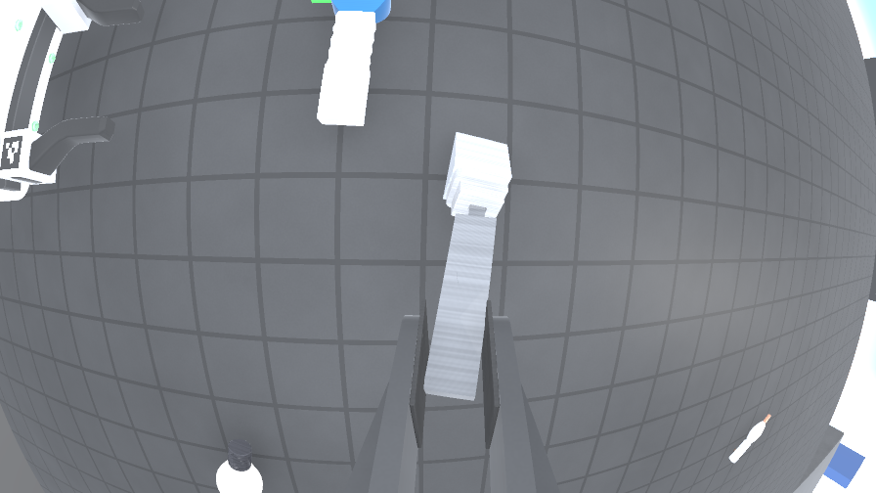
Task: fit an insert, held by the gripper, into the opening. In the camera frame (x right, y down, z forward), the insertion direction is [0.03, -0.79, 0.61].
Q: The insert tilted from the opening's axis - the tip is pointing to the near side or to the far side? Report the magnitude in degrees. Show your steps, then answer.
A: If it were straight, the insert would be seen about 47° from end-on
It's seen about 51° from end-on
Its tail end leans 51 - 47 = 4° to the far side, so its tip points to the near side
=> 4° to the near side
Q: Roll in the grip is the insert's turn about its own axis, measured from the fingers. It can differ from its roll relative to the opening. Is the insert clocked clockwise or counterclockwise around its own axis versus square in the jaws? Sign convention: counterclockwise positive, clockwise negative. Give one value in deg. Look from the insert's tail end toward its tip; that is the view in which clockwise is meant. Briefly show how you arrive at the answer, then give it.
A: Across its tip, its midline runs from [469, 209] to [485, 211]
Square in the fingers, that would run from [469, 209] to [485, 211]
So it's rolled about 0°
=> 0
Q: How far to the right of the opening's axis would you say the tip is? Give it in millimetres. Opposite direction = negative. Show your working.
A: Tip at [477, 210], opening at [477, 208]
Gap along the axis ≈ 0.6 mm
Pushed straight in, it lands at [477, 209]
Its miss has a component of 0.1 px left
Scale that way ≈ 2.79 px/mm
Offset = 0.1 / 2.79 = 0.0 mm
=> 0.0
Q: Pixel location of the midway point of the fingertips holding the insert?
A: [455, 328]
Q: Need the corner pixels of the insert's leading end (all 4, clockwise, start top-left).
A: [469, 207], [485, 209], [485, 213], [469, 211]
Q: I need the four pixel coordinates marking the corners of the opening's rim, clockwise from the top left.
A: [469, 204], [487, 207], [484, 213], [467, 210]
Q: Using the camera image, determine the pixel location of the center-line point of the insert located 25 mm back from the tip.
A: [468, 271]
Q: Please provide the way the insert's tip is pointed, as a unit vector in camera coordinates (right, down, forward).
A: [0.16, -0.83, 0.53]
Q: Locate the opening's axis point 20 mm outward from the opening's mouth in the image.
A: [479, 254]
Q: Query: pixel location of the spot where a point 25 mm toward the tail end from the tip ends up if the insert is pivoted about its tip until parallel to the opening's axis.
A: [479, 268]
